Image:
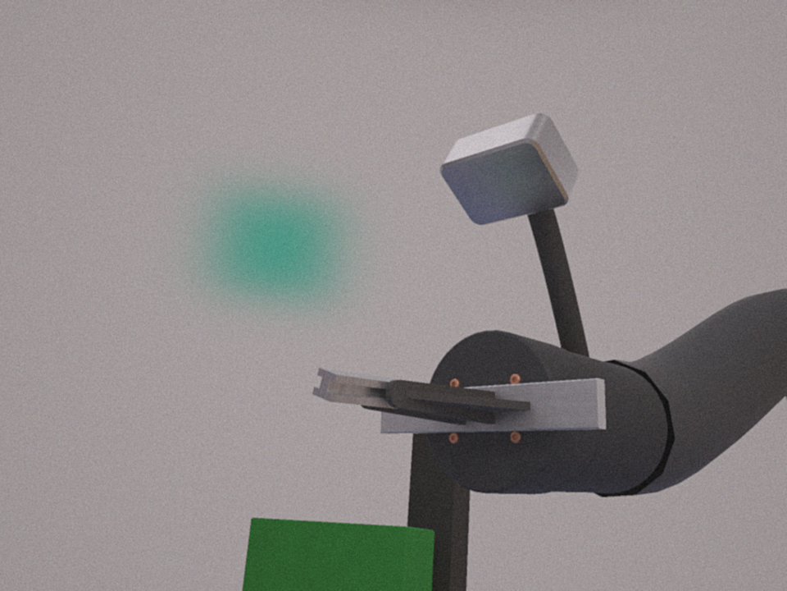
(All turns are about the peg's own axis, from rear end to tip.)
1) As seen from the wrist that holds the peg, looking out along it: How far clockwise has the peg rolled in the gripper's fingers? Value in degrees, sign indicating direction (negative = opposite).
-19

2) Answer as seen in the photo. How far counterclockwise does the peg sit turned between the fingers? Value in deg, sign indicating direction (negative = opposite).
-19

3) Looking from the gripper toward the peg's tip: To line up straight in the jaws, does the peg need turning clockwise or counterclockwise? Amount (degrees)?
Clockwise, 19°

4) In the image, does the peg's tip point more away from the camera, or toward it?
Toward

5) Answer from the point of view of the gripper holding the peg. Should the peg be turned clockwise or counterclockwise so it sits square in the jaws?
Clockwise
